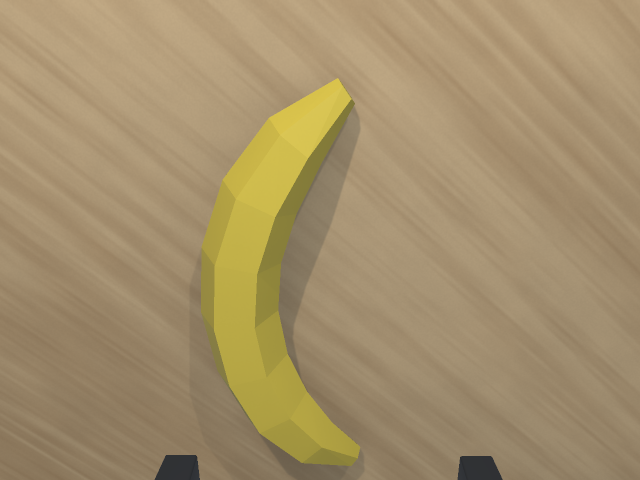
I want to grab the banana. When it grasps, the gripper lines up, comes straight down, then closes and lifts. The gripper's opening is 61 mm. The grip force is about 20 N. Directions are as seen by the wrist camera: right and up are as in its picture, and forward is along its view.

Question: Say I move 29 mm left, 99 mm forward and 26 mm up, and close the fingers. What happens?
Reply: It's held firmly, and lifts cleanly.
